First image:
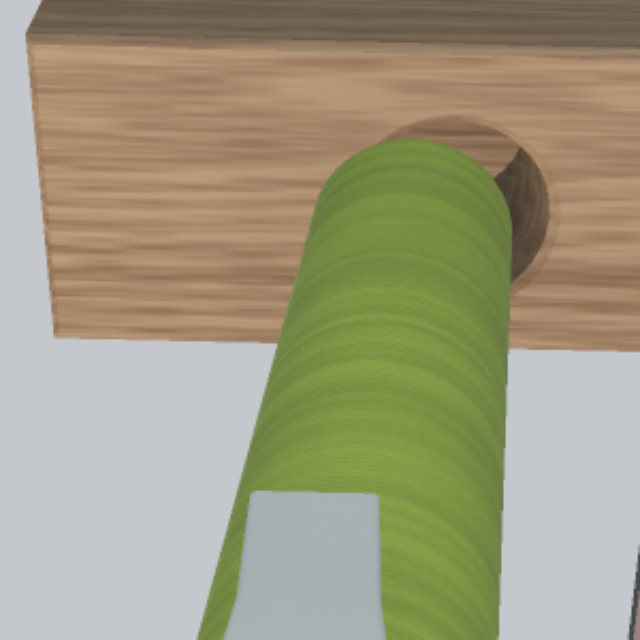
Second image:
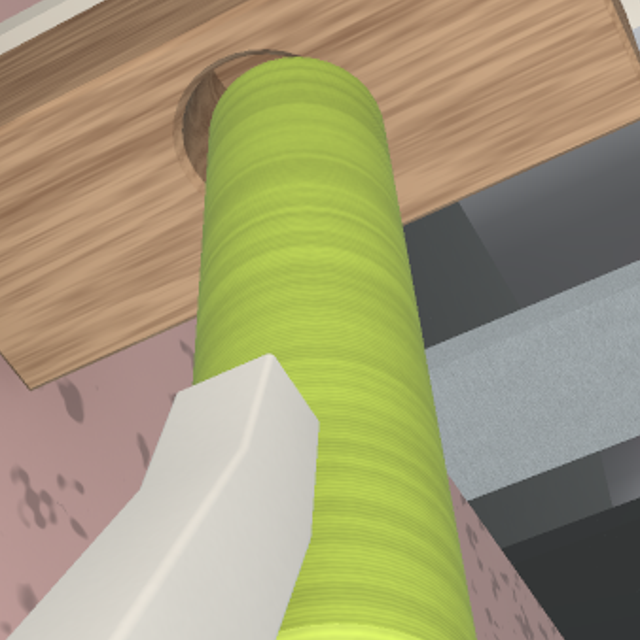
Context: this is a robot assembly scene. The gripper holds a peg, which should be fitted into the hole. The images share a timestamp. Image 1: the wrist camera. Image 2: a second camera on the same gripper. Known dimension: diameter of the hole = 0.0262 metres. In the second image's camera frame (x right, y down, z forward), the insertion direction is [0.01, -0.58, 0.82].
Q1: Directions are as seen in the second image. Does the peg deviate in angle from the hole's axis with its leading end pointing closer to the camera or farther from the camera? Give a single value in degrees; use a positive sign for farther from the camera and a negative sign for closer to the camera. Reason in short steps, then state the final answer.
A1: Leading end at x=297, y=135
50 mm back along its center line: x=306, y=308
If it were straight, that would be at x=274, y=320
The difference has a component of 15.7 px closer to the camera
At about 6.99 px/mm, that's 15.7 / 6.99 = 2.2 mm
Its rear end leans asin(2.2 / 50) = 3° that way, so its leading end points farther from the camera
So: 3

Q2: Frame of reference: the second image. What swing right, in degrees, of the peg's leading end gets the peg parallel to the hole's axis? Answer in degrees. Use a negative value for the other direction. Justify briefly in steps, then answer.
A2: Leading end at x=297, y=135
50 mm back along its center line: x=306, y=308
If it were straight, that would be at x=274, y=320
The difference has a component of 30.3 px right
At about 8.39 px/mm, that's 30.3 / 8.39 = 3.6 mm
Its rear end leans asin(3.6 / 50) = 4° that way, so its leading end points left
So: 4

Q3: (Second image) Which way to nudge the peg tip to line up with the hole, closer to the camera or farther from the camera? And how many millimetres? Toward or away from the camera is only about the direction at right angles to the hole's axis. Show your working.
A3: The second image: leading end at x=297, y=135, hole at x=268, y=139
The first image: leading end at x=412, y=227, hole at x=450, y=219
Let g be the gap along the axis, d the offset away from the second image's camera, and s the offset to the right in the second image
s ≈ 4.2 mm
In the second image it looks -1.3 mm out along the axis: 0.45 g + 0.89 d - 0.02 s = -1.3
In the first image it looks 0.6 mm out along the axis: 0.43 g - 0.64 d - 0.64 s = 0.6
Solving: g = 3.2 mm, d = -3.0 mm
So: Farther, 3.0 mm
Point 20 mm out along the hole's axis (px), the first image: x=457, y=290
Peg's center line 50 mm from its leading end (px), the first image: x=381, y=429
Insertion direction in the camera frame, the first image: [0.01, -0.58, 0.82]
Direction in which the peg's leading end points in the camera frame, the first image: [0.09, -0.57, 0.82]
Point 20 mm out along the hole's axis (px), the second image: x=257, y=203
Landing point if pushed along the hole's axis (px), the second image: x=298, y=125
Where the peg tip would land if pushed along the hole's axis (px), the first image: x=412, y=217

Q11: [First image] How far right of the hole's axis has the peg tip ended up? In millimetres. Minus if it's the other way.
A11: -5.1
